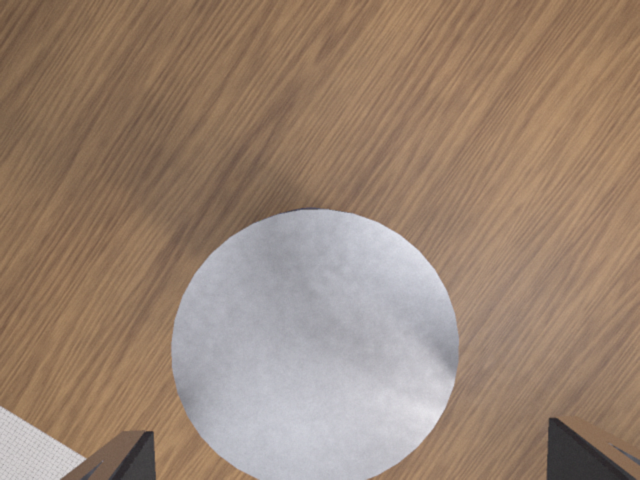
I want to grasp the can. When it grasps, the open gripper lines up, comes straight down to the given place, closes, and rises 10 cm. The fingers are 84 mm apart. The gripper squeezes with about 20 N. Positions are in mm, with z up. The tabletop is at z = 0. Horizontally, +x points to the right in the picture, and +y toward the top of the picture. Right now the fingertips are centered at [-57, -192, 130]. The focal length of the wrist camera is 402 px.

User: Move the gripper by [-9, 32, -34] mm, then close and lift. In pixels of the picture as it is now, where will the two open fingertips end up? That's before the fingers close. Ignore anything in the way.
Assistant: [165, 281] and [453, 275]

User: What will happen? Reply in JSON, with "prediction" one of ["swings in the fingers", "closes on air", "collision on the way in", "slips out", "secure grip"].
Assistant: {"prediction": "secure grip"}

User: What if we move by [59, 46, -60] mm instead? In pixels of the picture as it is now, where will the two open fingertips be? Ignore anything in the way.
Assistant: [382, 227] and [612, 224]

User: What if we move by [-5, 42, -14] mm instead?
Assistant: [152, 257] and [501, 251]
